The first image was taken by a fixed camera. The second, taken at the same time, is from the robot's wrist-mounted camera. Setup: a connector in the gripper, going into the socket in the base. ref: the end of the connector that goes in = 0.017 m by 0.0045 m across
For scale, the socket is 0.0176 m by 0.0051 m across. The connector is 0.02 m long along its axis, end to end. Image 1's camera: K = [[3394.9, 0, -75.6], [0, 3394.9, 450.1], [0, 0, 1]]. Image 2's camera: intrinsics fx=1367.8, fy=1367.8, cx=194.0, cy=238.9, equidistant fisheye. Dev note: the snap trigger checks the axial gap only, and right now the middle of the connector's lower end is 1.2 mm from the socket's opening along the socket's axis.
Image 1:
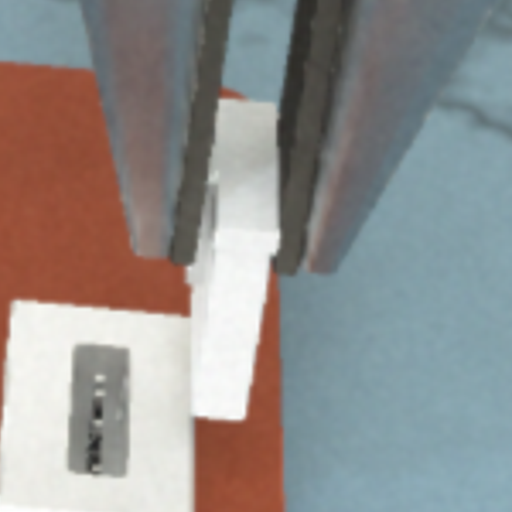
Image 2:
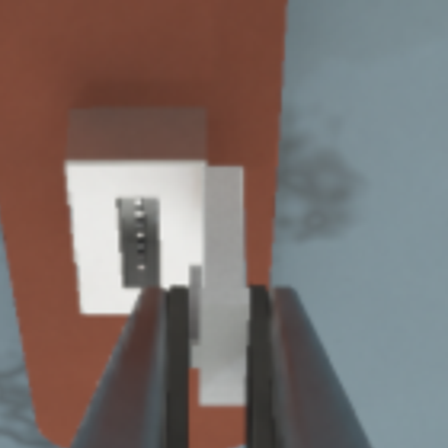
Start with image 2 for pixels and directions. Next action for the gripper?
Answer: Move the connector 9.5 mm to the left and 7.0 mm further from the camera. Then push it straight in.
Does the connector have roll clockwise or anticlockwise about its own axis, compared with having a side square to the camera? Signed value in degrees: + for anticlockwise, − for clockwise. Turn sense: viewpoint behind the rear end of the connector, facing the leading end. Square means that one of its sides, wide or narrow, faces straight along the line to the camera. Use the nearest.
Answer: -1
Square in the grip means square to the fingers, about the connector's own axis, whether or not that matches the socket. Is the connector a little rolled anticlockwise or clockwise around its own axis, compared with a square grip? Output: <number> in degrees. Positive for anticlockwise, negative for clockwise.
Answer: 0
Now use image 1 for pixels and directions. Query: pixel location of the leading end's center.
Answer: (217, 357)
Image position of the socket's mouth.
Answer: (99, 408)
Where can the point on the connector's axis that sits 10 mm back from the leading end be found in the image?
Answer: (232, 262)
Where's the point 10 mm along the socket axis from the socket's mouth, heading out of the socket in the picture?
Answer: (112, 312)
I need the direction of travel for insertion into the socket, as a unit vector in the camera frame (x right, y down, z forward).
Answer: [-0.07, 0.77, 0.63]
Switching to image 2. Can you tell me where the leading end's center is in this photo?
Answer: (221, 215)
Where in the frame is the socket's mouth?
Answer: (139, 245)
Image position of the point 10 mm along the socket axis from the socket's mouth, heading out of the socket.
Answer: (137, 311)
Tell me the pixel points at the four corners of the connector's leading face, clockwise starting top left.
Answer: (202, 164), (242, 164), (238, 261), (201, 261)
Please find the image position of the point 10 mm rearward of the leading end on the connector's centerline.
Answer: (222, 283)
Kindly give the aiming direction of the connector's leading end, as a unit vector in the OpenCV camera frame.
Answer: [0.00, -0.77, 0.64]
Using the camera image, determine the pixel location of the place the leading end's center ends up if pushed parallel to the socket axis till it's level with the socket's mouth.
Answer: (221, 207)
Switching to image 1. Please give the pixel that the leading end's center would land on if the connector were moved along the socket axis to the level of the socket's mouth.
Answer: (215, 369)
